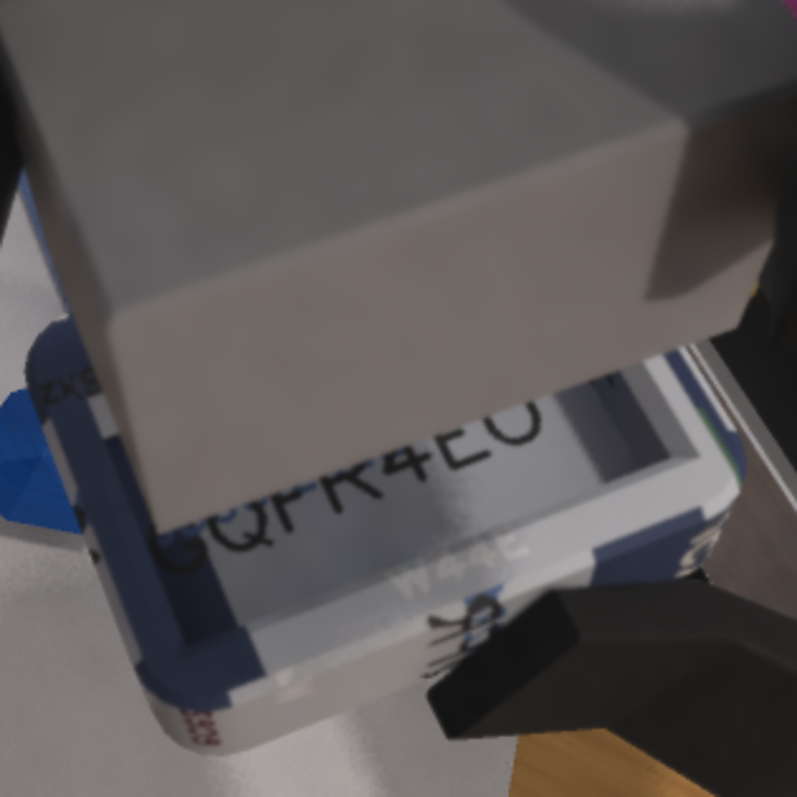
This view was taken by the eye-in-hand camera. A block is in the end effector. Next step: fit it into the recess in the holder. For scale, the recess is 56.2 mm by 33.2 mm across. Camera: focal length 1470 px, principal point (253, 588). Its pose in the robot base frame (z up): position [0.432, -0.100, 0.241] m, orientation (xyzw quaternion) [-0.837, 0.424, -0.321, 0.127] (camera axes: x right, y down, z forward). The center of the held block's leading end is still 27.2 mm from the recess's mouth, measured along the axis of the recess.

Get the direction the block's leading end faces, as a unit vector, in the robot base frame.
[0.35, -0.35, -0.87]
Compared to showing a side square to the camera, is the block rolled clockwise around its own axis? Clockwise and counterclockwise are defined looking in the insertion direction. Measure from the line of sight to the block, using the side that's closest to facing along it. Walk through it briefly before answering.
Across its leading end, its midline runs from (111, 389) to (645, 204)
Square to the camera, that would run from (98, 286) to (676, 303)
So it's rolled about 25° counterclockwise
Answer: no
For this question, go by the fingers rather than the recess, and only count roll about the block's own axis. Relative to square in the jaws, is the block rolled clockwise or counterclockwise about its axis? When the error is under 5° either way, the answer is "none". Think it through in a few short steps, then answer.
Across its leading end, its midline runs from (111, 389) to (645, 204)
Square in the fingers, that would run from (103, 262) to (676, 329)
So it's rolled about 31° counterclockwise
Answer: counterclockwise
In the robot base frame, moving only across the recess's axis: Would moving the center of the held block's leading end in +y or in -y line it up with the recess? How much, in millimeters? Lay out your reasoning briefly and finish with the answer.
Move right ≈ -1.3 mm, along [0.38, -0.78, 0.50]
Move away from the camera ≈ 3.0 mm, along [0.85, 0.51, 0.14]
y: -1.3 × -0.78 + 3.0 × 0.51 = 2.5 mm
Answer: +y, 2.5 mm
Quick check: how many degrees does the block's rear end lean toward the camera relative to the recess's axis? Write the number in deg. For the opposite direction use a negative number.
0
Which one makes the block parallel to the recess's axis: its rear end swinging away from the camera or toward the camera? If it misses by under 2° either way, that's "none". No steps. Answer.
none
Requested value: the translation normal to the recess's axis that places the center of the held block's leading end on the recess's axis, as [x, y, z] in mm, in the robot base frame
[2.0, 2.5, -0.2]
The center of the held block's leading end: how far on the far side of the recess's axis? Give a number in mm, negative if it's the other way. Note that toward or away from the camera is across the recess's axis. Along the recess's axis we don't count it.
-3.0
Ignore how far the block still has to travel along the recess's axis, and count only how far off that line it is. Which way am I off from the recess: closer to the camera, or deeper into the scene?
Closer to the camera.
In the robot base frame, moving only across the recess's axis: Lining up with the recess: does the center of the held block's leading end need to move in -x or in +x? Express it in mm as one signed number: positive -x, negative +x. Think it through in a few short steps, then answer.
Move right ≈ -1.3 mm, along [0.38, -0.78, 0.50]
Move away from the camera ≈ 3.0 mm, along [0.85, 0.51, 0.14]
x: -1.3 × 0.38 + 3.0 × 0.85 = 2.1 mm
Answer: -2.1
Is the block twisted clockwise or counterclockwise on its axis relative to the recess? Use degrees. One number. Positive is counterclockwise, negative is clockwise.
-1
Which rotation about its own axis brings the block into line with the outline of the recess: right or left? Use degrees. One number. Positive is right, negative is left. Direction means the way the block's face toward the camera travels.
1
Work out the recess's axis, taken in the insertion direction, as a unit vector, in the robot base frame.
[0.37, -0.37, -0.86]
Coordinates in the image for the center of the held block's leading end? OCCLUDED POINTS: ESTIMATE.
(383, 295)
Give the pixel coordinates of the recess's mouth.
(371, 418)
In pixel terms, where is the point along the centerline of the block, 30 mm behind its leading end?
(394, 52)
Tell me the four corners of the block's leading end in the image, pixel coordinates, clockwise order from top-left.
(61, 263), (574, 91), (722, 328), (165, 527)
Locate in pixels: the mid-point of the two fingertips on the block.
(389, 184)
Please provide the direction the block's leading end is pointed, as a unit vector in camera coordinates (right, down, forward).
[0.05, 0.41, 0.91]
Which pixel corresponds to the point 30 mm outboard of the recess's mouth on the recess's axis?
(368, 250)
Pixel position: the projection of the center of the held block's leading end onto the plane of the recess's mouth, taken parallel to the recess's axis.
(383, 442)
